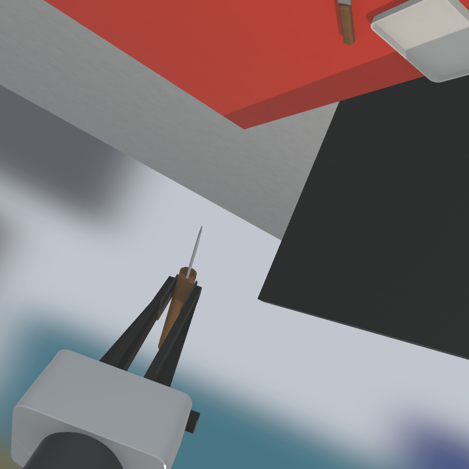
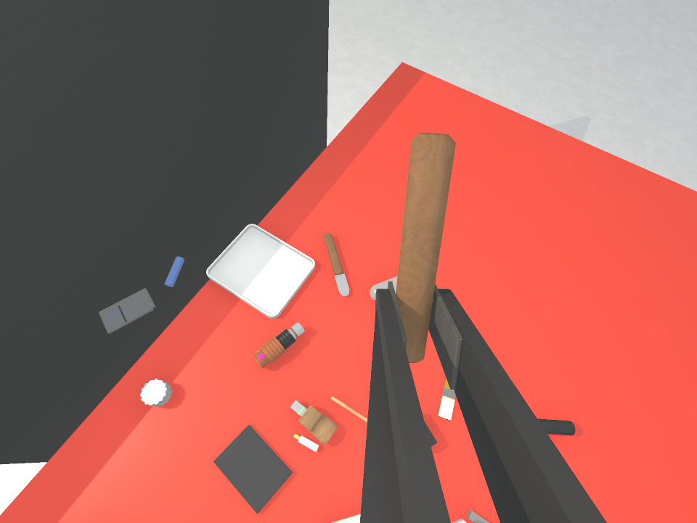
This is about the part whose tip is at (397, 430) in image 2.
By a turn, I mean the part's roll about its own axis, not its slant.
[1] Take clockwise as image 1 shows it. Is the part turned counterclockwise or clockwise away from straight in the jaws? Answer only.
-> counterclockwise
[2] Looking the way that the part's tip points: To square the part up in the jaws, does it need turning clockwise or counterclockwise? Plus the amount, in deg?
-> counterclockwise, 11°
